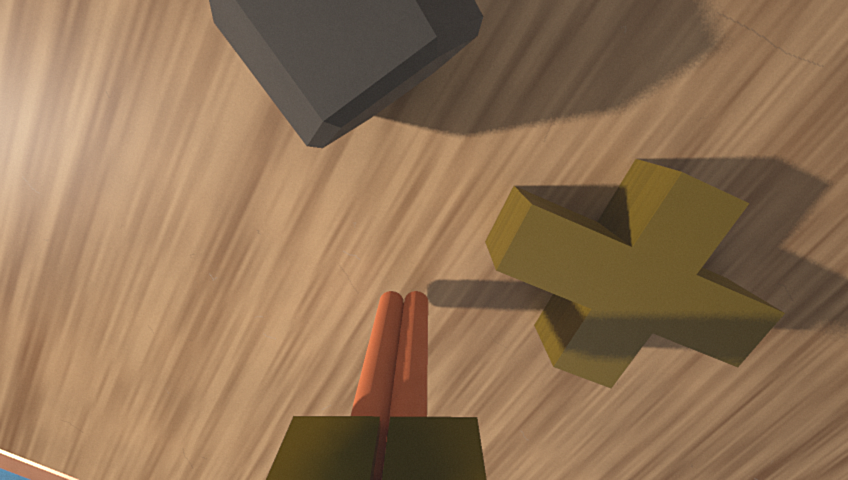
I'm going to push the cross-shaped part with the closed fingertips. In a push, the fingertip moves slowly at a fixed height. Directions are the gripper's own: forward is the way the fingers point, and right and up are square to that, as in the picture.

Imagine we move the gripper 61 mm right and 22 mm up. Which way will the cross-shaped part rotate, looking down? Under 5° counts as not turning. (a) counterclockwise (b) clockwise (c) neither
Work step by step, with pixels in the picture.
The push goes from (404, 304) to (574, 250).
In the picture, it goes mostly right.
The center of mass is at (623, 274). Projected to the push's height, it's at (619, 270).
The push's line passes above the center of mass.
Pushing right, above the center of mass, turns it clockwise.
Answer: b
